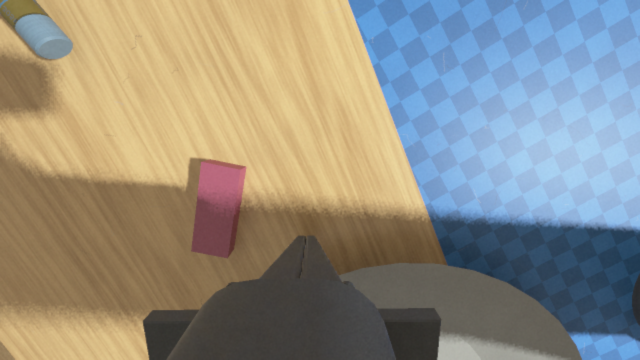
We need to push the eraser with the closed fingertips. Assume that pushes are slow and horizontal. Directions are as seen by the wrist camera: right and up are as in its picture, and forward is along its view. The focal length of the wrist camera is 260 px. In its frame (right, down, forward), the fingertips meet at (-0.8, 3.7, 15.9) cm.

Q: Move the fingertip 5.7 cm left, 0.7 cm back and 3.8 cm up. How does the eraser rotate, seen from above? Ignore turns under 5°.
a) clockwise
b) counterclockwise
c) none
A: b

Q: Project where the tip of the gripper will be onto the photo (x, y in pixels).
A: (208, 178)

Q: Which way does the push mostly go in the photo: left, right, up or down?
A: left

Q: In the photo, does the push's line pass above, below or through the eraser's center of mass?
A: Above it

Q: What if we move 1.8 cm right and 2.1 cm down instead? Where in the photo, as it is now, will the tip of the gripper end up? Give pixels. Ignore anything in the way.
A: (335, 274)

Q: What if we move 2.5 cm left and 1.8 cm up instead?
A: (266, 210)

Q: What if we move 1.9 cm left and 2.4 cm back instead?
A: (267, 251)
